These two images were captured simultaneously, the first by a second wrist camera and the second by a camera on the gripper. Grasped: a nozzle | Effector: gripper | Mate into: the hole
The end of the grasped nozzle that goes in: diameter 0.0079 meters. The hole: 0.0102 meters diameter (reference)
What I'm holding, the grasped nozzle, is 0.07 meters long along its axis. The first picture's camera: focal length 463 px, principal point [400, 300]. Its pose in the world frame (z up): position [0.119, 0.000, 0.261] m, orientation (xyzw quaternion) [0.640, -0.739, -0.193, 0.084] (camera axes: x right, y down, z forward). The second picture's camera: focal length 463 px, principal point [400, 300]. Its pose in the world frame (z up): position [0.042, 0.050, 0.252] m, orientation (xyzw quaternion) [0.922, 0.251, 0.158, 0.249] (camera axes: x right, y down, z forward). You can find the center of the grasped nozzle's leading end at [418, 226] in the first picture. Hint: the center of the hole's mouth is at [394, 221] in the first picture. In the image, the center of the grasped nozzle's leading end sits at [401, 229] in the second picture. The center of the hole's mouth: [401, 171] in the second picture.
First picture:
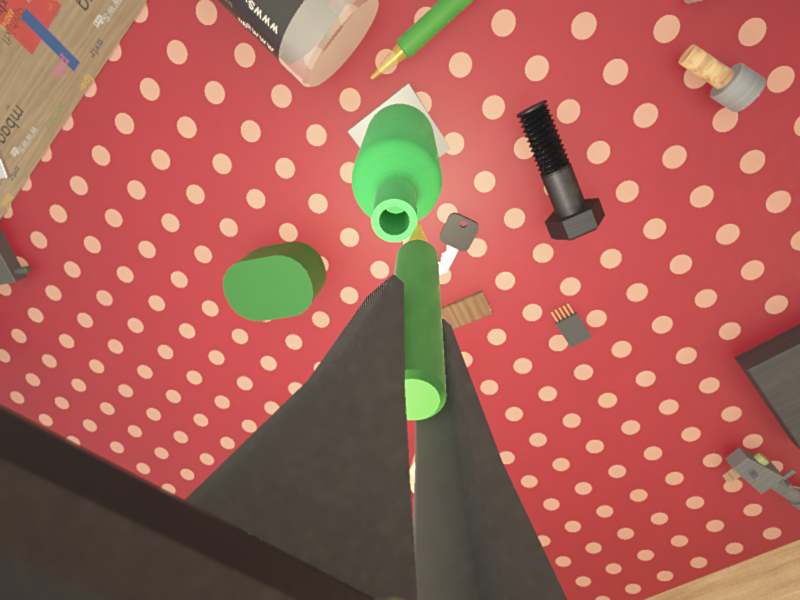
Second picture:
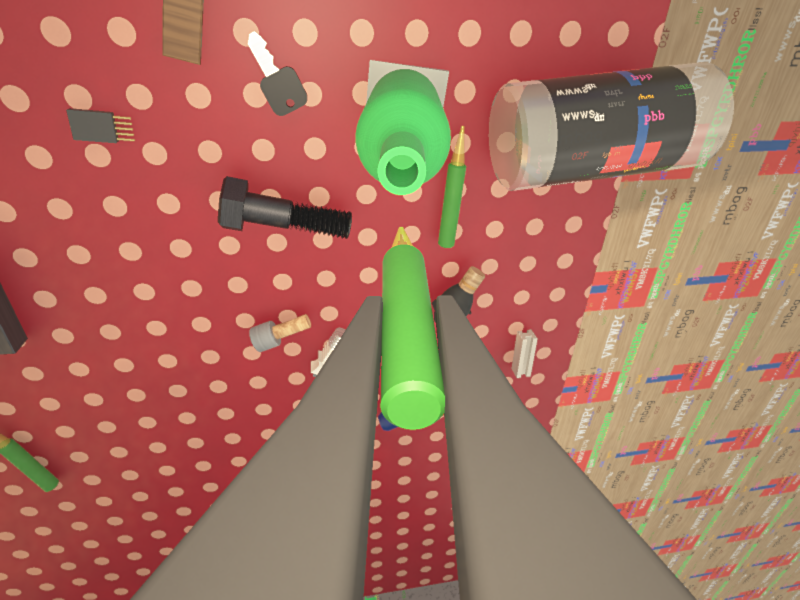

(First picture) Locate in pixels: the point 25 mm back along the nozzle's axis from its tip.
[417, 266]
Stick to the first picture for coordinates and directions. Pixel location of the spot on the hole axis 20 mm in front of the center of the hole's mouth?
[392, 247]
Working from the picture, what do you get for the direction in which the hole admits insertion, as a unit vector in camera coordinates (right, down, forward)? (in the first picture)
[0.02, -0.53, 0.85]
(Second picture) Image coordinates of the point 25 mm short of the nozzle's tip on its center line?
[404, 271]
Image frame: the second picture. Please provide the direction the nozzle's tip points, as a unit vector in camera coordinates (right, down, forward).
[-0.03, -0.52, 0.85]
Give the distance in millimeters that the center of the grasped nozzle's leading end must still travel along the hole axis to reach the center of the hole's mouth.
21.1 mm
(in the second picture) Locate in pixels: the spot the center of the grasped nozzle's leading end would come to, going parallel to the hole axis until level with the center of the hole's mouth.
[401, 203]
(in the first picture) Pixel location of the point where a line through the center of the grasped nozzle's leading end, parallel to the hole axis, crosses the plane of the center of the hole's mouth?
[417, 200]
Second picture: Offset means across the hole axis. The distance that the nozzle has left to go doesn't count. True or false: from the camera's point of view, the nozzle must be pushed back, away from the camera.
False
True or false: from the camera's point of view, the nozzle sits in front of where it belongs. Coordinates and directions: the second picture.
False
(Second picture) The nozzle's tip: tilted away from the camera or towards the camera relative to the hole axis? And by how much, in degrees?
0.3° away
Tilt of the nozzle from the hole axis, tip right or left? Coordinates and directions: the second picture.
Left
